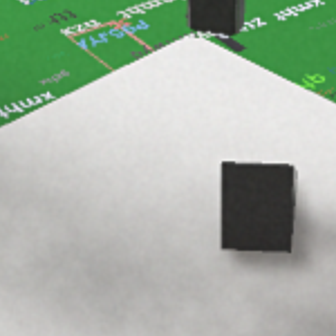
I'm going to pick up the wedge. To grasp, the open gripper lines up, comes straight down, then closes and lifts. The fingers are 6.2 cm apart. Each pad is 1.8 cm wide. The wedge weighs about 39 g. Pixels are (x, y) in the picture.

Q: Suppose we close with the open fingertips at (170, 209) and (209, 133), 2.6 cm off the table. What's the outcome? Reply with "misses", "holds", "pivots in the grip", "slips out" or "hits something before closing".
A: misses
